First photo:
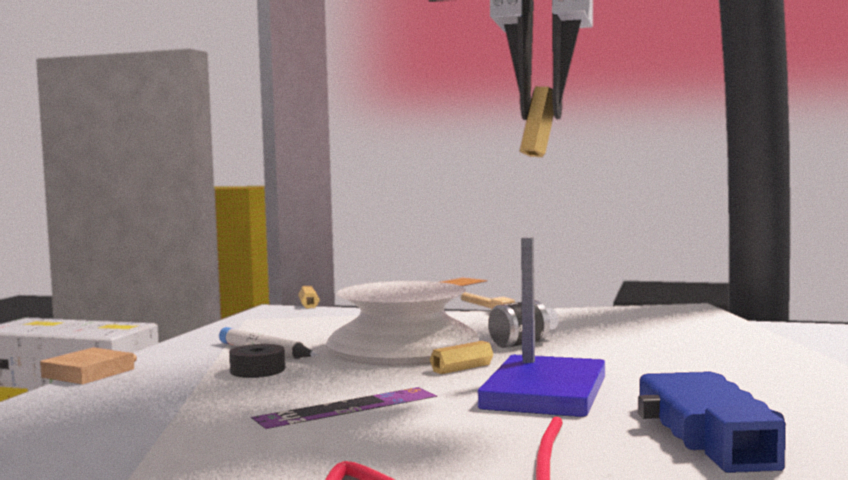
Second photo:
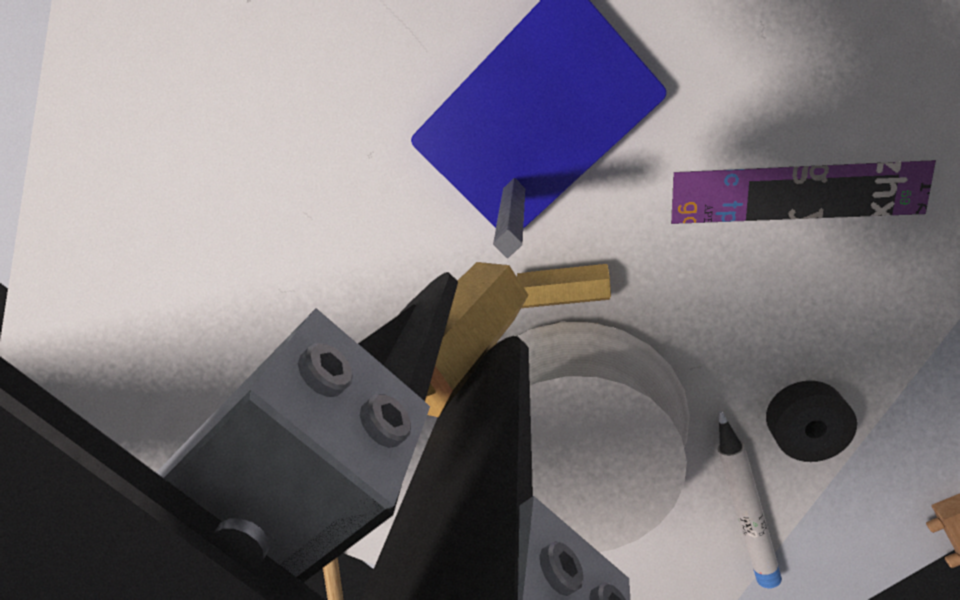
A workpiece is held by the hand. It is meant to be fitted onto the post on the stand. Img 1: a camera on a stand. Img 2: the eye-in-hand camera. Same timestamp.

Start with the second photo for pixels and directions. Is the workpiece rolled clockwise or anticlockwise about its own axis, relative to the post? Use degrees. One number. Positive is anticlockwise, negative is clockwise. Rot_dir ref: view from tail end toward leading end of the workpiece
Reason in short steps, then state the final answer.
Across its leading end, its midline runs from (478, 263) to (514, 317)
Matched to the post, that would run from (474, 265) to (518, 315)
So it's rolled about 10° clockwise
So: -10
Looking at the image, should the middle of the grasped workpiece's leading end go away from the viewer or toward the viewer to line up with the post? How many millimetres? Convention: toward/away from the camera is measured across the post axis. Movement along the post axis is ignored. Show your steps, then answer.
The second photo: leading end at (496, 290), post at (507, 244)
The first photo: leading end at (532, 153), post at (527, 237)
Let g be the gap along the axis, d the offset away from the second photo's camera, and s the offset to the right in the second photo
s ≈ -1.4 mm
In the second photo it looks 10.5 mm out along the axis: 0.3 g + 0.95 d + 0.01 s = 10.5
In the first photo it looks 46.7 mm out along the axis: 0.99 g + 0.09 d - 0.05 s = 46.7
Solving: g = 47.5 mm, d = -3.9 mm
So: Away, 3.9 mm
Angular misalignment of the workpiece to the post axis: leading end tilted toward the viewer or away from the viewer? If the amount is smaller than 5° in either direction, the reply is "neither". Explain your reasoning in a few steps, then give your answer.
Leading end at (496, 290)
20 mm back along its center line: (456, 335)
If it were straight, that would be at (491, 327)
The difference has a component of 15.8 px away from the viewer
At about 4.57 px/mm, that's 15.8 / 4.57 = 3.5 mm
Its tail end leans asin(3.5 / 20) = 10° that way, so its leading end points toward the viewer
So: Toward
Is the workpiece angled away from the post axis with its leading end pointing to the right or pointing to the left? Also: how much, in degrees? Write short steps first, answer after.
Leading end at (496, 290)
20 mm back along its center line: (456, 335)
If it were straight, that would be at (491, 327)
The difference has a component of 34.2 px to the left
At about 5.04 px/mm, that's 34.2 / 5.04 = 6.8 mm
Its tail end leans asin(6.8 / 20) = 20° that way, so its leading end points to the right
So: Right, 20°
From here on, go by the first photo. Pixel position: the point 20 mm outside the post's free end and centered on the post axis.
(527, 201)
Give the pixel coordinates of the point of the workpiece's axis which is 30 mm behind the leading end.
(543, 102)
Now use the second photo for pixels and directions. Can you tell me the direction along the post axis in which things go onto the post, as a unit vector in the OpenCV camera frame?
[0.08, -0.38, 0.92]
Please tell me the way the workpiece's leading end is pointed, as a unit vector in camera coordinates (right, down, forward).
[0.42, -0.46, 0.78]
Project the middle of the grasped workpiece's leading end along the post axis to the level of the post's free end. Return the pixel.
(504, 230)
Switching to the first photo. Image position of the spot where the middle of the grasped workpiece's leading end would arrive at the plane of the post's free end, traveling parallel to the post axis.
(532, 237)
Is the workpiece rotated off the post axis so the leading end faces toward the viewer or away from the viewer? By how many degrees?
Toward, 19°
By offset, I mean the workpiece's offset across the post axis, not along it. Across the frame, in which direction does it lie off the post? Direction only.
right
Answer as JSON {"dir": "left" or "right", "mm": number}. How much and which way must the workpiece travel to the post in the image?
{"dir": "left", "mm": 3.0}
